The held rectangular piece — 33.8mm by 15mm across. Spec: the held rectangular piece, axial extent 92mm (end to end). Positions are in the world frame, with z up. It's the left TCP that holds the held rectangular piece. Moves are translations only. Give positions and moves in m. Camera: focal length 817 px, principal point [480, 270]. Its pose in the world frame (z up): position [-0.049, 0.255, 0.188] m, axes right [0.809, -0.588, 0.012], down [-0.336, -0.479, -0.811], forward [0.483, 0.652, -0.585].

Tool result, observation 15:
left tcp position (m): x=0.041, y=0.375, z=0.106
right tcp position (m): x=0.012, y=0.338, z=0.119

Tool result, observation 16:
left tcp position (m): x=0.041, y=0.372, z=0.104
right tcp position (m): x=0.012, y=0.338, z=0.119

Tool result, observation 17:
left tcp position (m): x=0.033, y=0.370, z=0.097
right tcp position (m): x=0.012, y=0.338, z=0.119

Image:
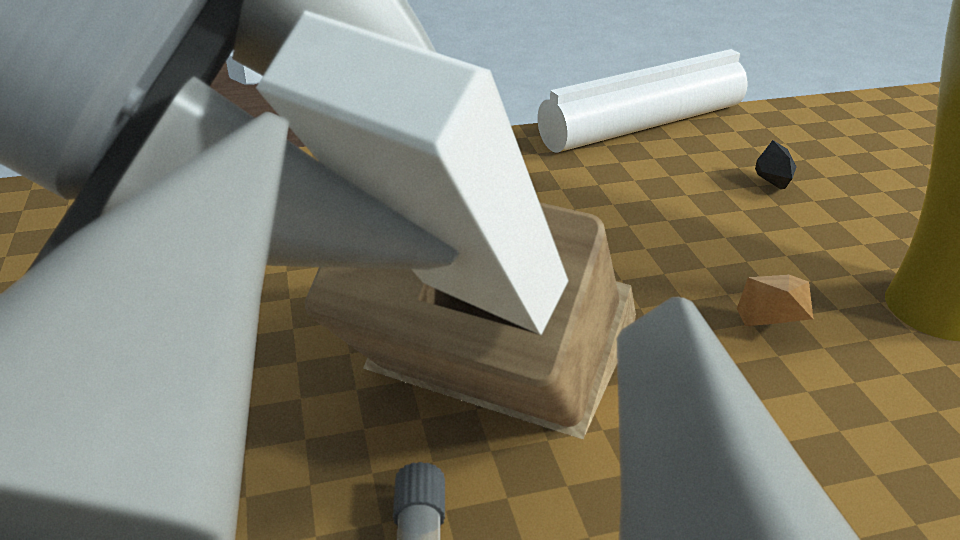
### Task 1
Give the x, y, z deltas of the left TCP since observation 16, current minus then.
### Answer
x=-0.008, y=-0.002, z=-0.007

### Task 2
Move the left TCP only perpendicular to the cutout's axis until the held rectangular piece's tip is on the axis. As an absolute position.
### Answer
x=0.031, y=0.373, z=0.097
